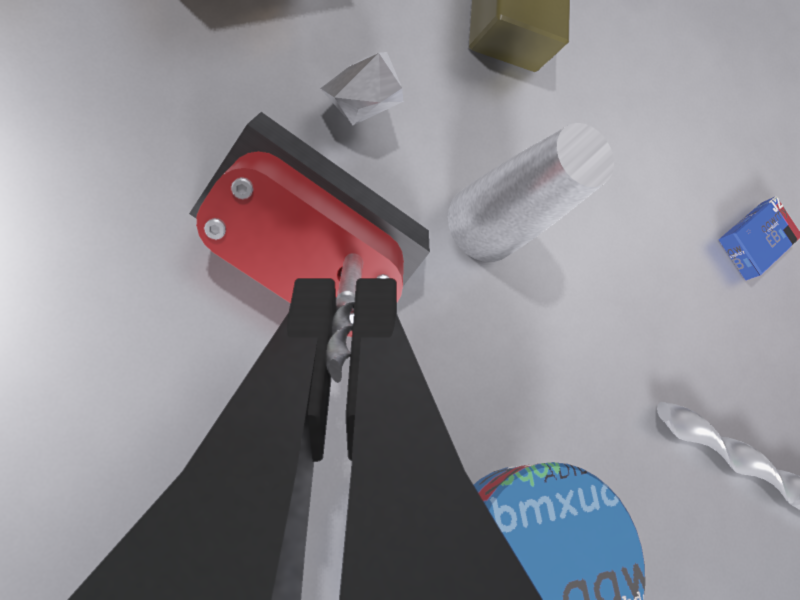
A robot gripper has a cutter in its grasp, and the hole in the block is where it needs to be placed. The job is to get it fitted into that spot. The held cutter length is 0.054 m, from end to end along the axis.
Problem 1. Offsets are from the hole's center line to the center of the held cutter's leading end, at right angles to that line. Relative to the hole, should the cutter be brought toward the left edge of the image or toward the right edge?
It should be brought toward the left edge.

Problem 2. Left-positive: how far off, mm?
-1 mm

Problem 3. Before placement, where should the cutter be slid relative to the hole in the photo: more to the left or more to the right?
It should be slid more to the left.

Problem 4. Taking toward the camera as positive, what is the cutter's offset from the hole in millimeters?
4 mm

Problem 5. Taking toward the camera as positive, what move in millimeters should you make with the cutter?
-4 mm

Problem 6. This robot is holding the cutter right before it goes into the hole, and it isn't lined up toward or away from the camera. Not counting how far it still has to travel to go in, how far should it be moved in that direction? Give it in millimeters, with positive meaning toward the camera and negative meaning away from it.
-4 mm
